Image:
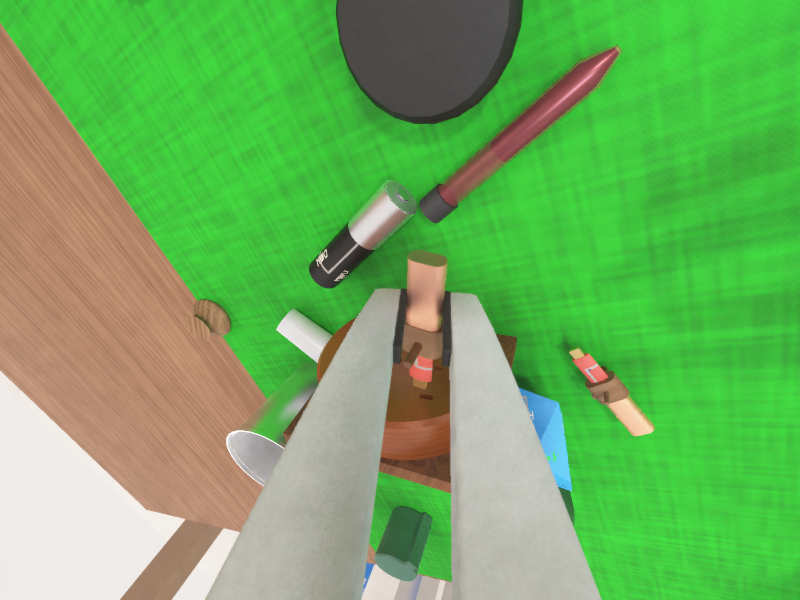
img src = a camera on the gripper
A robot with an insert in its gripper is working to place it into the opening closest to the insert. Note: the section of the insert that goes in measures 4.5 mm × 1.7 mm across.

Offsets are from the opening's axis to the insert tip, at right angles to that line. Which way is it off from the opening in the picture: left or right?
Left

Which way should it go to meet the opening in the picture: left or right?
Right

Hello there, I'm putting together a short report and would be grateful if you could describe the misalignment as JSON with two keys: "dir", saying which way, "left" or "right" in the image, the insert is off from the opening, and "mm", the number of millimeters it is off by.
{"dir": "left", "mm": 2.0}

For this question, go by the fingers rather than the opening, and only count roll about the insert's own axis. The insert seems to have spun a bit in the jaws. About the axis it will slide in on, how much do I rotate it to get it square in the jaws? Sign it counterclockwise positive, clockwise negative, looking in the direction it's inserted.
19°

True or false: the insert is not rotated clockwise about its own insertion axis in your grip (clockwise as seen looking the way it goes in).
False

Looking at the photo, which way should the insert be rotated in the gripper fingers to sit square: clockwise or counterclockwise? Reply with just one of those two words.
counterclockwise

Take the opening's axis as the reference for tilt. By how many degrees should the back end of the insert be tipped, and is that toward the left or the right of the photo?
6°, toward the left.

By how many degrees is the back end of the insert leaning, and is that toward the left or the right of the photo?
6°, toward the right.

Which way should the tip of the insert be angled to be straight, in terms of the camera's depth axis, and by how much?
Toward the camera, 7°

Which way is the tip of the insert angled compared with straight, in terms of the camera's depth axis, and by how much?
Away from the camera, 7°

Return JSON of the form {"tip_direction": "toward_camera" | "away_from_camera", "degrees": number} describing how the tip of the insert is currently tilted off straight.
{"tip_direction": "away_from_camera", "degrees": 7}
